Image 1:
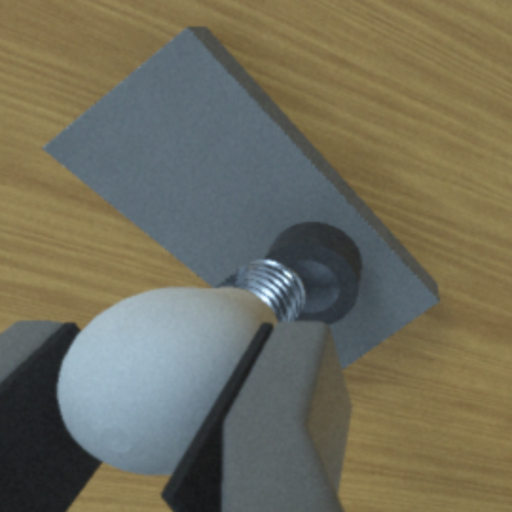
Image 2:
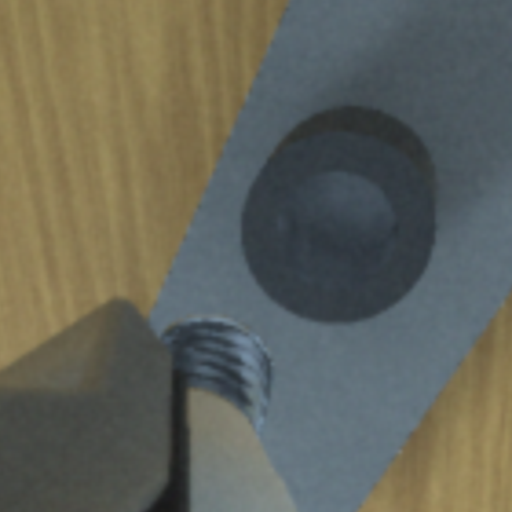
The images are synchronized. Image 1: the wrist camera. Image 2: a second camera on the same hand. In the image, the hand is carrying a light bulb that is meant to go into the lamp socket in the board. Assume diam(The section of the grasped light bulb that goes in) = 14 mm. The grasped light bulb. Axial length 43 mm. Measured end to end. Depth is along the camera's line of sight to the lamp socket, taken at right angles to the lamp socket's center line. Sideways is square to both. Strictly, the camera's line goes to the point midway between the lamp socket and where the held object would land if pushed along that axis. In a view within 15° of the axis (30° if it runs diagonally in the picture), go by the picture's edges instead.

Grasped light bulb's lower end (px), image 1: (271, 290)
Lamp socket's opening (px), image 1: (308, 287)
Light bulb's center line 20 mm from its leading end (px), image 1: (218, 341)
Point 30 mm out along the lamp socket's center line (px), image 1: (284, 355)
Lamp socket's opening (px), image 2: (335, 232)
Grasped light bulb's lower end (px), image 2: (213, 363)
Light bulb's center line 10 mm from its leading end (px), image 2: (197, 419)
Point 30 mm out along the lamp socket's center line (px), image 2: (304, 323)
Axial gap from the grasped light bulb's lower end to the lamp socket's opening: 26 mm
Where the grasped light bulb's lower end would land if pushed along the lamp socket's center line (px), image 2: (253, 283)
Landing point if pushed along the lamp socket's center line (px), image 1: (294, 241)
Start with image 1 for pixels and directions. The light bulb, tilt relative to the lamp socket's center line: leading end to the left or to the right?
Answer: Right
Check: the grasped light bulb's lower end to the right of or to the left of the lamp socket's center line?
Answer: Left
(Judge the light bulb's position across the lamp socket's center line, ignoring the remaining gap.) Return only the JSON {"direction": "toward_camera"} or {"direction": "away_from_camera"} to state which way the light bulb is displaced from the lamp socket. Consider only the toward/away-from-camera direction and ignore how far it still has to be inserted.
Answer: {"direction": "toward_camera"}
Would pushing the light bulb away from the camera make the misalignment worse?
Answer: No
